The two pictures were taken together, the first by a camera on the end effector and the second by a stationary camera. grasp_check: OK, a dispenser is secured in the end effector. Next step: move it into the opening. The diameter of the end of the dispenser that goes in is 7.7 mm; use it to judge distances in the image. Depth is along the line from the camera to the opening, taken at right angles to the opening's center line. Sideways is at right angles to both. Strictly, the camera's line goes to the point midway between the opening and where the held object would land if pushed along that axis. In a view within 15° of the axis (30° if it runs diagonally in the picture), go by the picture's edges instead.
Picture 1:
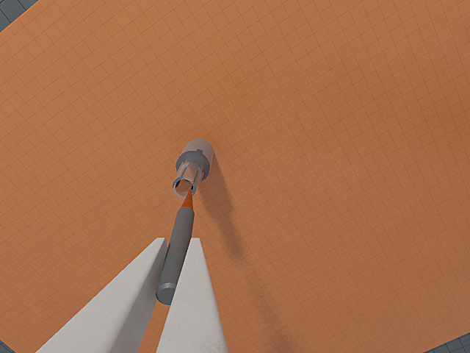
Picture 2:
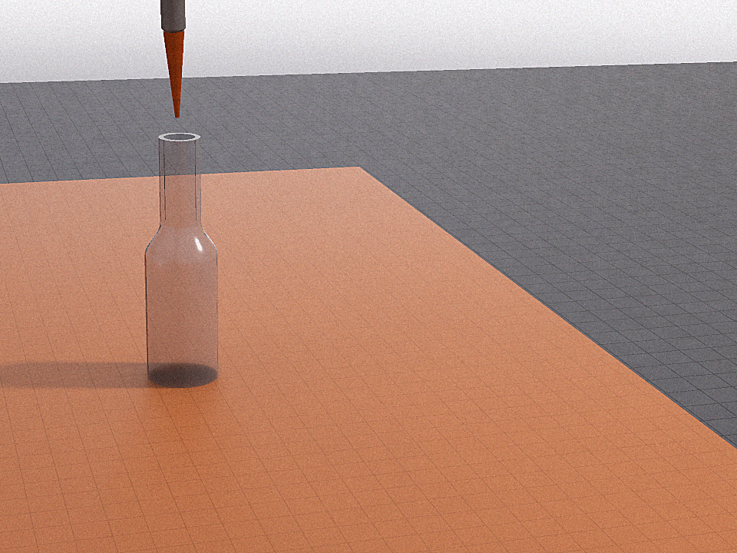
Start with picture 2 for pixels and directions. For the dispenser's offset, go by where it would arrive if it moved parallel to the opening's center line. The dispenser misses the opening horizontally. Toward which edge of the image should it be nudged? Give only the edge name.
right

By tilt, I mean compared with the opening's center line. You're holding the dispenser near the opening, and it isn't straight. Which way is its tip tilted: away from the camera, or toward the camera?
away

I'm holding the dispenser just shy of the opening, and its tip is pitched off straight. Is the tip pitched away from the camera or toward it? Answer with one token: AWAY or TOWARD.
AWAY

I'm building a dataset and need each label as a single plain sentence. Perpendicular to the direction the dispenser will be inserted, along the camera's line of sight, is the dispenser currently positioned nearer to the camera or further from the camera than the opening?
It is positioned nearer to the camera.

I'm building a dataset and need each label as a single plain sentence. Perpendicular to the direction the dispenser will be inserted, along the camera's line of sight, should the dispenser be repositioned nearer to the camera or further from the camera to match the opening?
It should be repositioned further from the camera.

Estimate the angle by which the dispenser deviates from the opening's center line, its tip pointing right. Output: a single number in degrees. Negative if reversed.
+1

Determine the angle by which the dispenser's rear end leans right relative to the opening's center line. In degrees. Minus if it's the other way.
-1
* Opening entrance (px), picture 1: [184, 187]
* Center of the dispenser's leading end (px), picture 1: [190, 190]
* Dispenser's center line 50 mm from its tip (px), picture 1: [182, 231]
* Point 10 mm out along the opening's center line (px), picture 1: [181, 193]
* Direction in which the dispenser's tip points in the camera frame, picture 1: [-0.07, -0.32, 0.94]
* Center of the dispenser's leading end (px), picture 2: [177, 117]
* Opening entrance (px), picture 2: [179, 136]
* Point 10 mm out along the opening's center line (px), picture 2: [179, 110]
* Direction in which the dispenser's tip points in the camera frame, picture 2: [0.00, 0.94, 0.34]
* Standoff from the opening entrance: 8 mm
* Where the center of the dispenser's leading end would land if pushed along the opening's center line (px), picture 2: [177, 139]
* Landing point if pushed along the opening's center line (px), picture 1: [192, 185]

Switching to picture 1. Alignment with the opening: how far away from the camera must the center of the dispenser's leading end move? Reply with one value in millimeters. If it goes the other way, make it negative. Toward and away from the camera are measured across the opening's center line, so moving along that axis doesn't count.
+3

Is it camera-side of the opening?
Yes.
